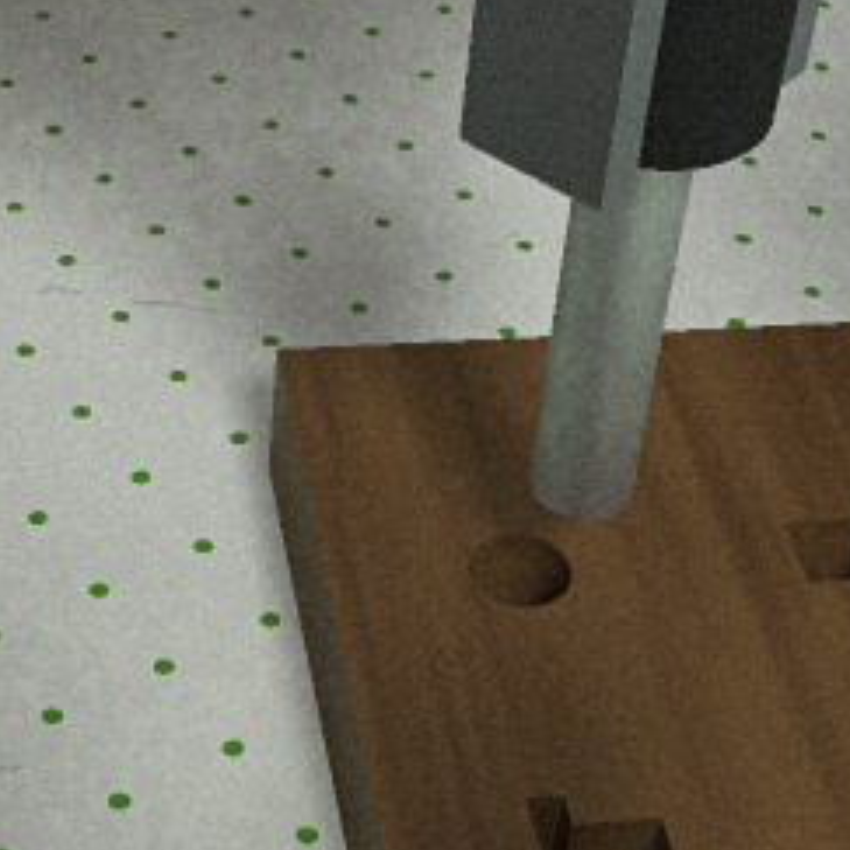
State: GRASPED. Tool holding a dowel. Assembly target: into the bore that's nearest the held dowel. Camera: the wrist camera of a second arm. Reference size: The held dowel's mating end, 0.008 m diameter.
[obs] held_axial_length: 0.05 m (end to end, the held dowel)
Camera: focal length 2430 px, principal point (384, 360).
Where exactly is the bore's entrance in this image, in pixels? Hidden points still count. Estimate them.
(520, 570)
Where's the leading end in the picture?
(578, 495)
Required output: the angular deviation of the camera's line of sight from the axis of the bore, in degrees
47
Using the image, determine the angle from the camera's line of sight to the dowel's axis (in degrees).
49
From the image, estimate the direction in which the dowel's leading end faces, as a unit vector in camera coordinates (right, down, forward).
[-0.08, 0.78, 0.62]
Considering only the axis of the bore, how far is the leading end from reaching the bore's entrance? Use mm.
10.6 mm
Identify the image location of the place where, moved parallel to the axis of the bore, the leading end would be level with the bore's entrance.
(561, 593)
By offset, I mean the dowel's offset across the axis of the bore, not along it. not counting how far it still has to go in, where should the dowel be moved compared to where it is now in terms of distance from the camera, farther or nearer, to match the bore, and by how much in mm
farther, 1.9 mm
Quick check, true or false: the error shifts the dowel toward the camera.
True
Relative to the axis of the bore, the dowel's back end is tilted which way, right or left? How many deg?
0 degrees
